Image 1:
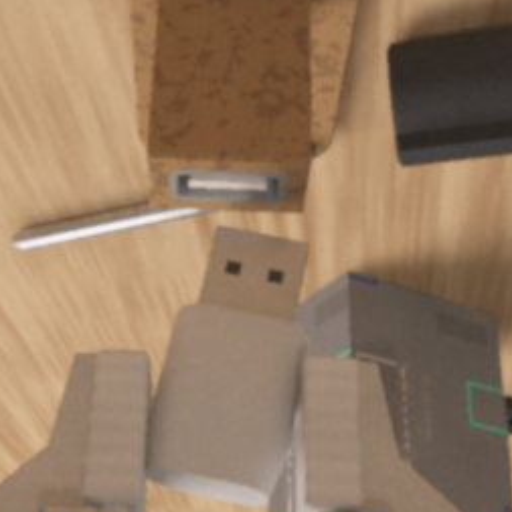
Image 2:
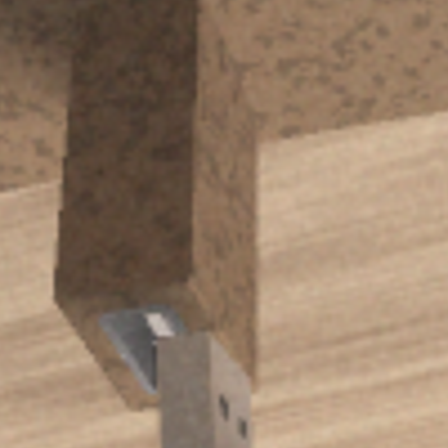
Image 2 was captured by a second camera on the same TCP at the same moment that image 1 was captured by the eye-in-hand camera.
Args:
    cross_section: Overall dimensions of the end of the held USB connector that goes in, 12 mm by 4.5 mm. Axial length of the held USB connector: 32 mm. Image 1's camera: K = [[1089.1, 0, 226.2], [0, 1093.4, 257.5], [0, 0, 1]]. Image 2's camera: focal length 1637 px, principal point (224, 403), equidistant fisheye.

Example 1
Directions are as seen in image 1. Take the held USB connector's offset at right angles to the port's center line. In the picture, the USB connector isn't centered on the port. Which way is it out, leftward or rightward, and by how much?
Rightward, 5 mm
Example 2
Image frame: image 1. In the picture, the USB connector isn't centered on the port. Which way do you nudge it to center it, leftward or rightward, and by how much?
Leftward, 5 mm
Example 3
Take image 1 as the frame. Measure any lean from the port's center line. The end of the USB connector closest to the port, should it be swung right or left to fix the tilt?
It should be swung left.
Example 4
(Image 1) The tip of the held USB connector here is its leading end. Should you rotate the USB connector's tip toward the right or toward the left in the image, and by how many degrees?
Toward the left, 11°
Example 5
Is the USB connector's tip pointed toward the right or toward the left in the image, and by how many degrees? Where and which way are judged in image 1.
Toward the right, 11°
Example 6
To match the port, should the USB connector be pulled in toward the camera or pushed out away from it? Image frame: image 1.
Pulled in
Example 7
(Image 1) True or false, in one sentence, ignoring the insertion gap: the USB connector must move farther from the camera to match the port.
False, it must not move farther from the camera.
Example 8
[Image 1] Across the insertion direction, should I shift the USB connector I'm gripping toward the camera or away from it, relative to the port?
I should shift it toward the camera.
